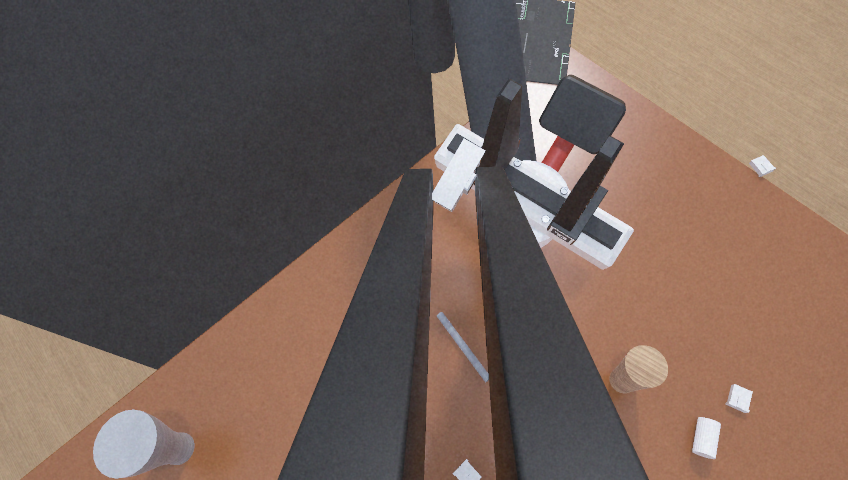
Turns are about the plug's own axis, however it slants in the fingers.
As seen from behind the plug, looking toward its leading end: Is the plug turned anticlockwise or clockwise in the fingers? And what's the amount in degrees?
clockwise, 31°
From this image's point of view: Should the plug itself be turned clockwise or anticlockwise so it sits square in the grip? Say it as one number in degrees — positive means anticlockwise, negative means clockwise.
31
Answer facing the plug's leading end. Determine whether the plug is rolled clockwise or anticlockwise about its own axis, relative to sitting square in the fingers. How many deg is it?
anticlockwise, 31°
